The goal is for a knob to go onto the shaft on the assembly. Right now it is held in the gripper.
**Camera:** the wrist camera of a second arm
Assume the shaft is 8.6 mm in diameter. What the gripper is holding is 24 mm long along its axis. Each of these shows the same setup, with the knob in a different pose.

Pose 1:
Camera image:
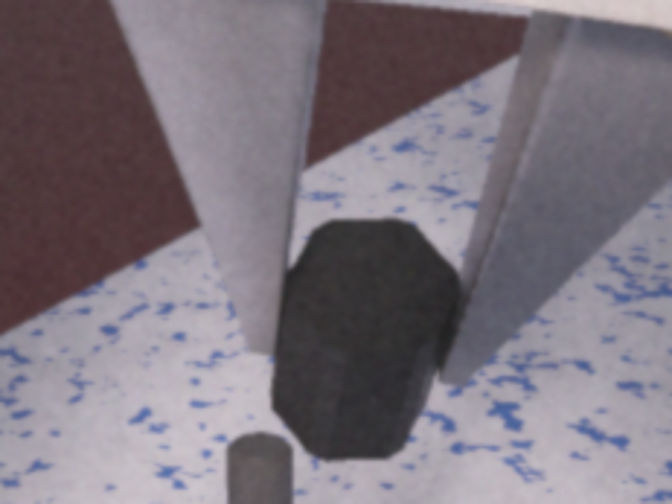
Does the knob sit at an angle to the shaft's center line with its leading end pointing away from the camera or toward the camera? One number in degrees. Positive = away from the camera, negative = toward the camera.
32
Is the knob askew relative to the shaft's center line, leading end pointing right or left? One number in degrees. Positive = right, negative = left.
-5
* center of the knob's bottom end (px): (348, 399)

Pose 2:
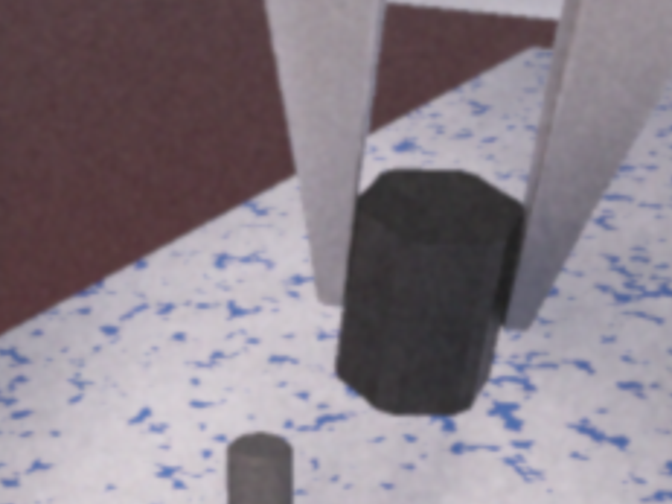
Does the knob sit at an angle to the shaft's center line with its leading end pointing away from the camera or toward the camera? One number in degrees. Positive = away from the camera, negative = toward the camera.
9
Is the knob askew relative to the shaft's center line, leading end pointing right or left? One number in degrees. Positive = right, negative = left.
-6
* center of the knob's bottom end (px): (411, 375)

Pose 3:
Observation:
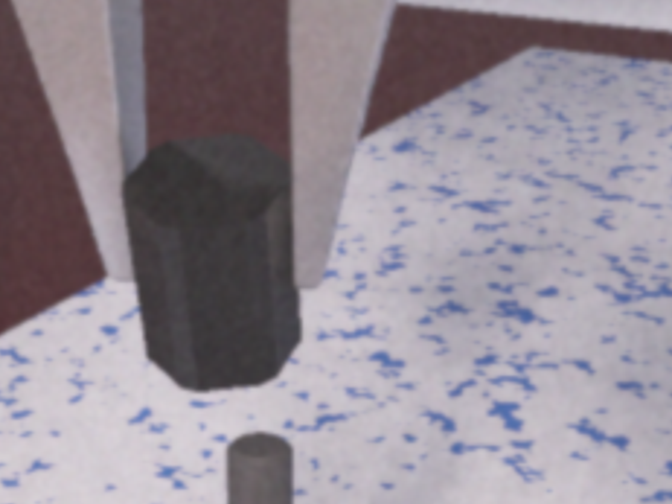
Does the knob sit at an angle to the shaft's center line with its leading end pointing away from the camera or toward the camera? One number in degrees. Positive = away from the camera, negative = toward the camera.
15
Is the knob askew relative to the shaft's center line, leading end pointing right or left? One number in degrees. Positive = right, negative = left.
3
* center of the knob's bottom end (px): (223, 344)

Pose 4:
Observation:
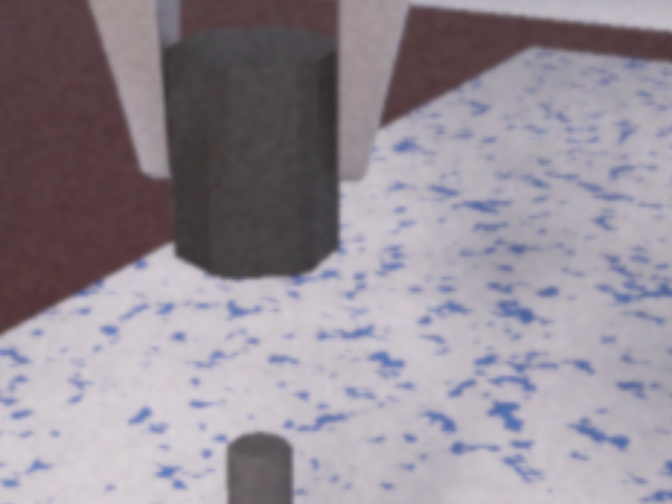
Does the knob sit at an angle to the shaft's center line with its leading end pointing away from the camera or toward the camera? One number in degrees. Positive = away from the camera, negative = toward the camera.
0
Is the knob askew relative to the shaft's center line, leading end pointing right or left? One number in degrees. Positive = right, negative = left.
0
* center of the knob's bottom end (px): (256, 251)

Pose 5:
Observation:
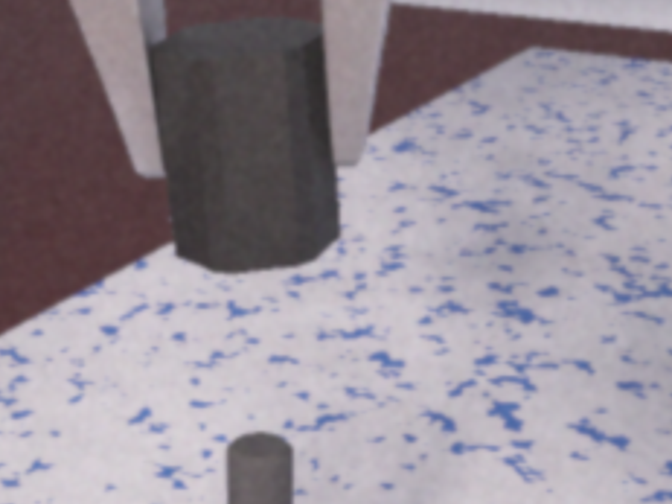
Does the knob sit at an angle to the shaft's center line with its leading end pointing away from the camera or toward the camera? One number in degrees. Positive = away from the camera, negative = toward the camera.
-1
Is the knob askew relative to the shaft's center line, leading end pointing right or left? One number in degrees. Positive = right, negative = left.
4
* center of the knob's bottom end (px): (257, 245)
